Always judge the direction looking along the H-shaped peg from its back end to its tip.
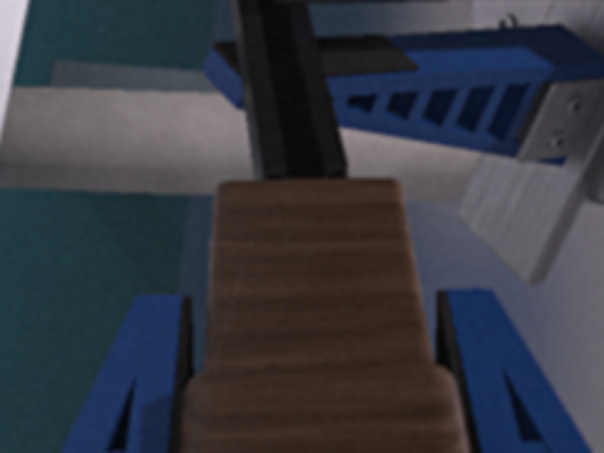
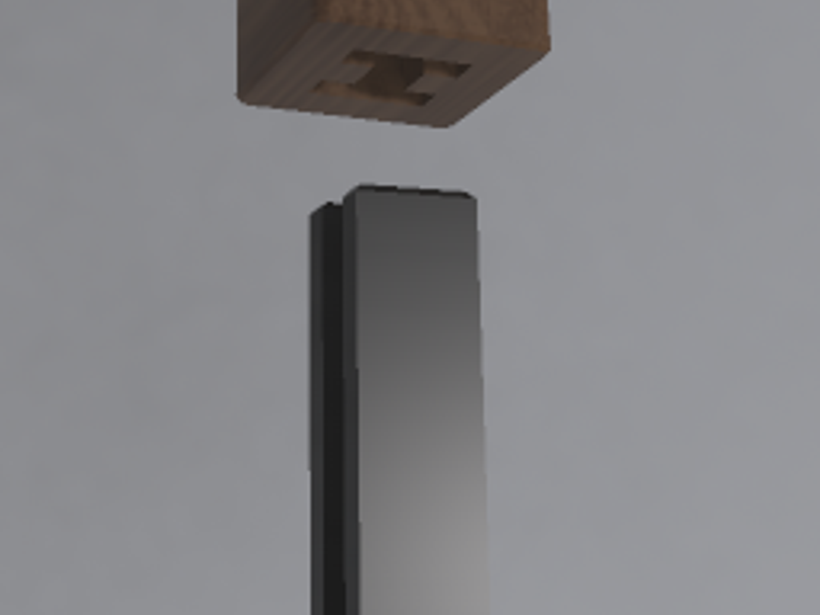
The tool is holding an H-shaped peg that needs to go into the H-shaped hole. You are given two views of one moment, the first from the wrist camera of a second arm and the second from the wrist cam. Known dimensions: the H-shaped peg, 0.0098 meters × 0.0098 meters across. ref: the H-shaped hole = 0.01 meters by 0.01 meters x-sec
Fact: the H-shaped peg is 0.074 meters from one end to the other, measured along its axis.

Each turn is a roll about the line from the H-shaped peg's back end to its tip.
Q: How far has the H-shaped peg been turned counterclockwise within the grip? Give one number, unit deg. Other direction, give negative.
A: -21
